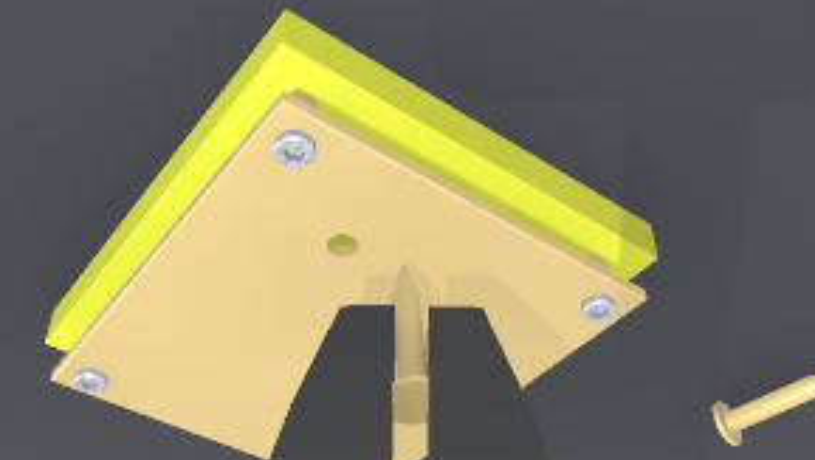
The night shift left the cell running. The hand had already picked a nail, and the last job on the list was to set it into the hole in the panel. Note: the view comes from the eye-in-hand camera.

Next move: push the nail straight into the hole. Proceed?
No. Tilt the nail's back end 3° left and 3° to the far side, pivoting on its tip. Move the nail 9.1 mm left and 1.9 mm to the near side. Then guide it straight in.
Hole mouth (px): (342, 245)
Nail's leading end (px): (402, 266)
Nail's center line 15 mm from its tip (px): (409, 341)
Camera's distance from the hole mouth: 15.9 cm
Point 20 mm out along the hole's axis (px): (337, 350)
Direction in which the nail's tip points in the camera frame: [-0.06, -0.70, 0.71]
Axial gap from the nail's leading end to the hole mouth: 2.2 mm
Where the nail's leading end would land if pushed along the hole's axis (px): (402, 255)
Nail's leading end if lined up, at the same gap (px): (342, 256)
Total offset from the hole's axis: 9.3 mm
